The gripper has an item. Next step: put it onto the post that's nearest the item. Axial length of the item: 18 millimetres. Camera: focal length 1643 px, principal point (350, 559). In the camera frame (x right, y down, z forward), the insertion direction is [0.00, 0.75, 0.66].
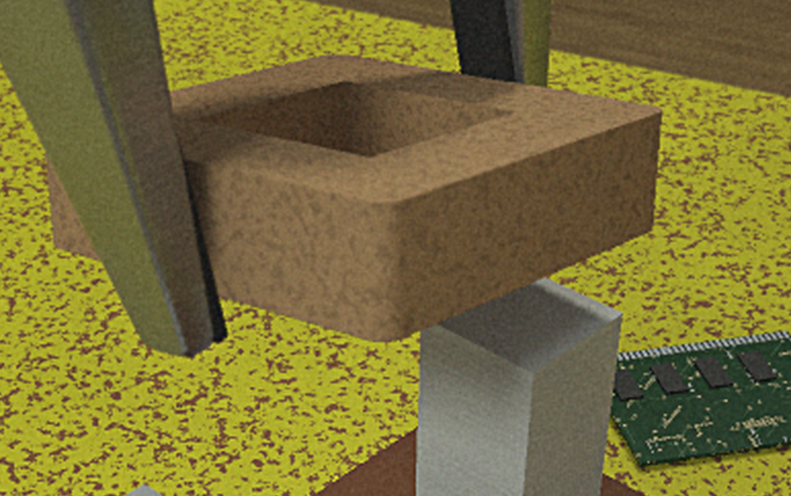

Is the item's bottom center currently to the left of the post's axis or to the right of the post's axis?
left
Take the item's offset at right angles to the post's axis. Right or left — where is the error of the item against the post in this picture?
Left
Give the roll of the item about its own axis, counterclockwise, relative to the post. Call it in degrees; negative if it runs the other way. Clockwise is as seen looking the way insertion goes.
3
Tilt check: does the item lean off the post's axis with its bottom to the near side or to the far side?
near side
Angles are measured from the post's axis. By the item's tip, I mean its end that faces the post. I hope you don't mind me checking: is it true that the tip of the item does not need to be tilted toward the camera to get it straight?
Yes
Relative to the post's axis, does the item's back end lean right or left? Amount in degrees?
1 degree left
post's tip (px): (522, 314)
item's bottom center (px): (356, 237)
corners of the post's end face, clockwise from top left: (421, 316), (511, 261), (622, 313), (533, 373)
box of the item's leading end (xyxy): [44, 158, 660, 347]
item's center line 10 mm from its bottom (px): (356, 169)
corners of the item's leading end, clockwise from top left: (44, 246), (335, 158), (660, 228), (385, 347)
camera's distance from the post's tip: 25.2 cm
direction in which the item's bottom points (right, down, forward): [0.01, 0.88, 0.47]
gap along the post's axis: 13.3 mm
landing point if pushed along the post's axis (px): (356, 314)
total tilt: 13 degrees
